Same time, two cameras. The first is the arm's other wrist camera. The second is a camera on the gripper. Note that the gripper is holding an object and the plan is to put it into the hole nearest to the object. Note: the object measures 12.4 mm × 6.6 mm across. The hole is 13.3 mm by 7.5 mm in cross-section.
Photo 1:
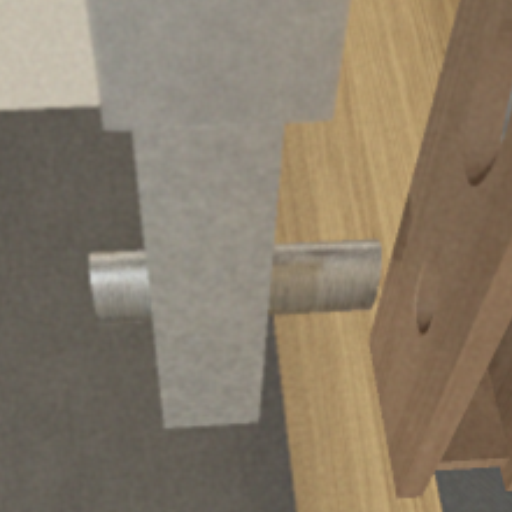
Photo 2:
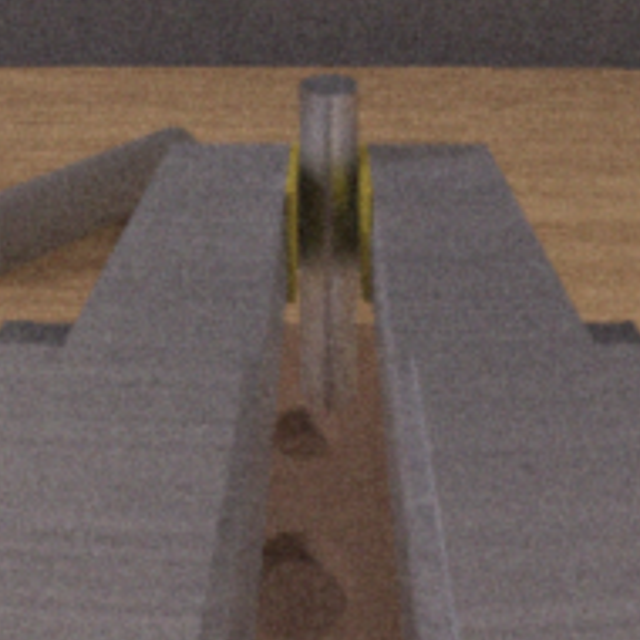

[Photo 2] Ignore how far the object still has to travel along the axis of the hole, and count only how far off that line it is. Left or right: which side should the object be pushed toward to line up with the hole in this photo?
left
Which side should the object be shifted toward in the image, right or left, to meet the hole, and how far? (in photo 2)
Left, 3.1 mm
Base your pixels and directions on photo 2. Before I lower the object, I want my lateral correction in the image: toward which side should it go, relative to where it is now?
The left.
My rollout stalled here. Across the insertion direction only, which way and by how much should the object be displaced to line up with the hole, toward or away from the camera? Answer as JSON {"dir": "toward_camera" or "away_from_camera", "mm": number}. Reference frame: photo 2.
{"dir": "away_from_camera", "mm": 1.2}
